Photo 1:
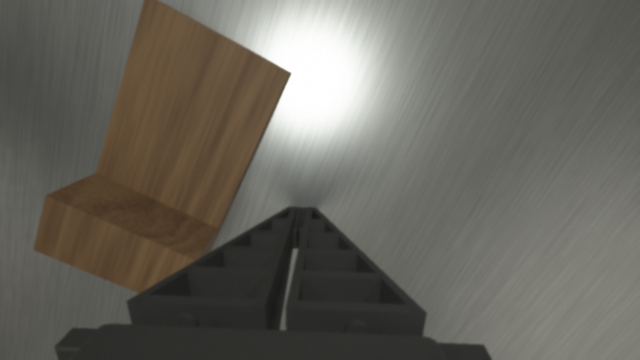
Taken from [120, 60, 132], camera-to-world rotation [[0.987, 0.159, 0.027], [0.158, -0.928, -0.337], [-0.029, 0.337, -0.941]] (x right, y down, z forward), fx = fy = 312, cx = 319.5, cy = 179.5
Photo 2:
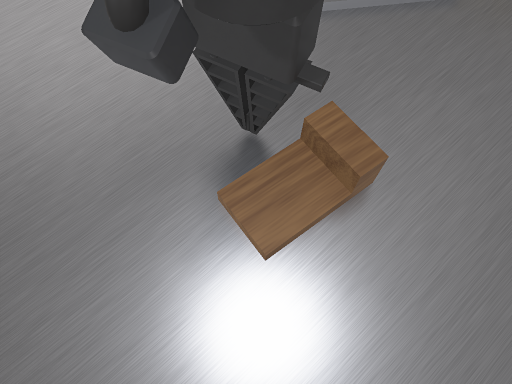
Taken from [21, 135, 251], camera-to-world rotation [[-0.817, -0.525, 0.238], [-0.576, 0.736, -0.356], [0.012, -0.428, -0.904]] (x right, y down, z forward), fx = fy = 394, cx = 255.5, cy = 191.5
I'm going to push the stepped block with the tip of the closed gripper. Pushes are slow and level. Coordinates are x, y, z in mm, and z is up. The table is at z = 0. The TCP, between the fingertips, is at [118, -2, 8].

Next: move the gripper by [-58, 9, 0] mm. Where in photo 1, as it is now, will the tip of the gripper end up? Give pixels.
[170, 177]

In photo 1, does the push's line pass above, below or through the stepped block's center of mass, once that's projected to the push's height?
Through it

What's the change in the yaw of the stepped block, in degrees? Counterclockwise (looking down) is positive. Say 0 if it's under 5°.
0

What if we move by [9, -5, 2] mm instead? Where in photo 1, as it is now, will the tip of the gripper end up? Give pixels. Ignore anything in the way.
[320, 231]

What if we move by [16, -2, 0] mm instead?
[336, 225]

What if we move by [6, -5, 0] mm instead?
[314, 228]

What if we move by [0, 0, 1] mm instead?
[301, 217]
